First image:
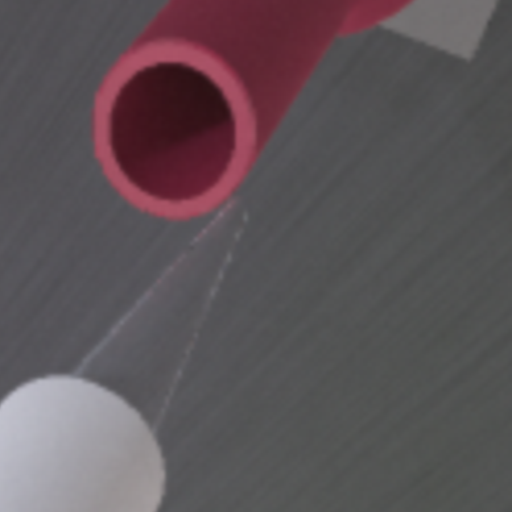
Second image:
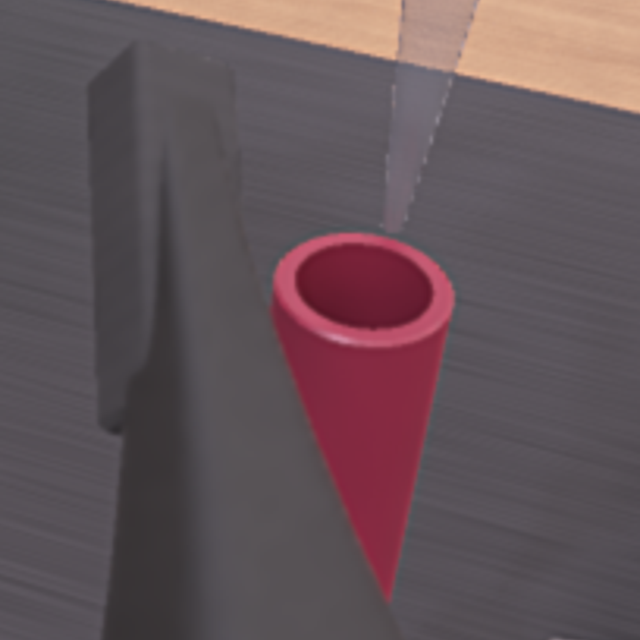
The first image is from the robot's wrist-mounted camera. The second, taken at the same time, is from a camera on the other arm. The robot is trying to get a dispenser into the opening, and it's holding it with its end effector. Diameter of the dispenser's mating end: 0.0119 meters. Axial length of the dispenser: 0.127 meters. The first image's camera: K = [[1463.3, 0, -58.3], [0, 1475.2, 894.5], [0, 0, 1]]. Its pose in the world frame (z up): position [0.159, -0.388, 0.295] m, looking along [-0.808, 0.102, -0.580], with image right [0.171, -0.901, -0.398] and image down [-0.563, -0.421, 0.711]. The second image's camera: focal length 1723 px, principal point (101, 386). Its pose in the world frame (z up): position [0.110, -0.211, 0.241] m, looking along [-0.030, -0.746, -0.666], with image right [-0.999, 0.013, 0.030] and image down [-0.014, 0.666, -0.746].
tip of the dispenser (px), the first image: (240, 205)
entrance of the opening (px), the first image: (171, 133)
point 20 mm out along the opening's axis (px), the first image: (114, 211)
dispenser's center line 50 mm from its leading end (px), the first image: (89, 441)
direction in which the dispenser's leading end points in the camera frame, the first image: [0.41, -0.72, 0.56]
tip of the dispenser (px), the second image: (392, 227)
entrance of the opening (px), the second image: (363, 285)
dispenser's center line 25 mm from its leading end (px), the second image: (432, 33)
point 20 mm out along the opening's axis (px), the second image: (389, 129)
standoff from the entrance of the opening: 0.2 mm
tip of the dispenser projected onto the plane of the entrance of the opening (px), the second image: (391, 228)
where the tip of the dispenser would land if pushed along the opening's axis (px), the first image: (241, 204)
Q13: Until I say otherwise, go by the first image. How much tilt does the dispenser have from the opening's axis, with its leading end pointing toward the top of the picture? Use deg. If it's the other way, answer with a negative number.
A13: 1
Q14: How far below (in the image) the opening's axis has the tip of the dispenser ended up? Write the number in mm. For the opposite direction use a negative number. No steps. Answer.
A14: 6.4
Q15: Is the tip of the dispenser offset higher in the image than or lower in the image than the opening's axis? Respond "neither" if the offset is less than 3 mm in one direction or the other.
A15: lower
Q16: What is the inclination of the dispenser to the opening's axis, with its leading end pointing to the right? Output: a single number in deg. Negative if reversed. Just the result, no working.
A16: 1
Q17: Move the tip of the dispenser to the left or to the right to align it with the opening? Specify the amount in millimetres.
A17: left, 9.4 mm
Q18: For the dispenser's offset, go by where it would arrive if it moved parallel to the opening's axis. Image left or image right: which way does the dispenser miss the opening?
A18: Image right
